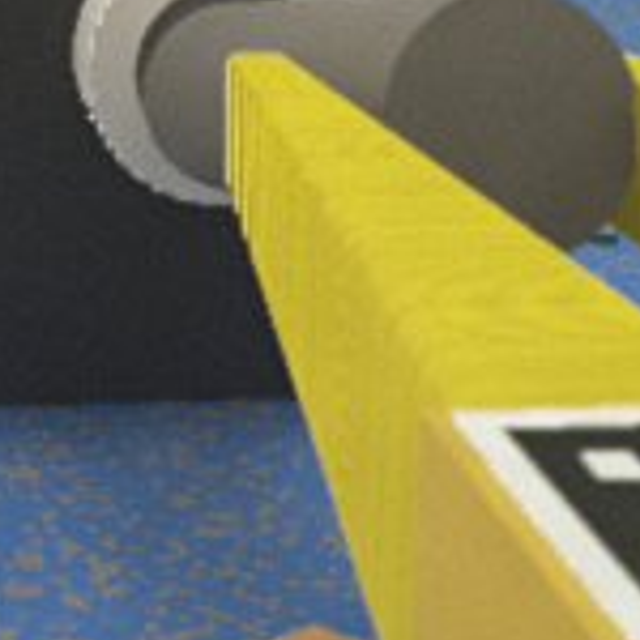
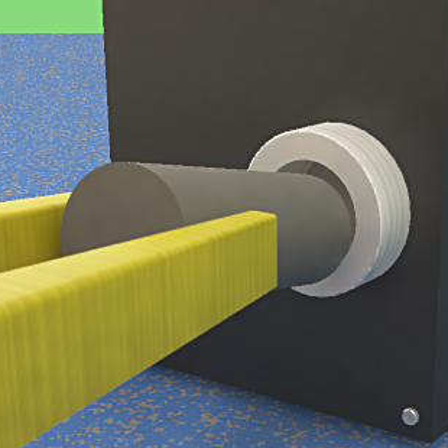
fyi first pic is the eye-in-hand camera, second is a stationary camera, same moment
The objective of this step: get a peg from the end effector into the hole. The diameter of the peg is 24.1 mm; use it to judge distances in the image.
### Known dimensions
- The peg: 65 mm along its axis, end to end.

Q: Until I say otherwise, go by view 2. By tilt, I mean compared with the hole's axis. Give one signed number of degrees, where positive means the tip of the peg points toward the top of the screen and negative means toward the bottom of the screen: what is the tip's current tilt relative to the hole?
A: -8

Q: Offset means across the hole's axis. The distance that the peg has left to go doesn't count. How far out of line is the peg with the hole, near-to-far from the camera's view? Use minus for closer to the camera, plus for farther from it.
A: +1.2 mm

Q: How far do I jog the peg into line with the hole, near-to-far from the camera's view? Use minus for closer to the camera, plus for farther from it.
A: -1.2 mm

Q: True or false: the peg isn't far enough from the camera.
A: False

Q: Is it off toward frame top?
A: No

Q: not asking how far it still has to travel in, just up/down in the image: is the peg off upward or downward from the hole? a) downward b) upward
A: a

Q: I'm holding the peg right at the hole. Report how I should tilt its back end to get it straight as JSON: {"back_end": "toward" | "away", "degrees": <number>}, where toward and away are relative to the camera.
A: {"back_end": "away", "degrees": 13}

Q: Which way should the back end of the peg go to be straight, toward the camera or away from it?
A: Away from the camera, by 13°.

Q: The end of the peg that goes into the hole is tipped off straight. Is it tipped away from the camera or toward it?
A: away
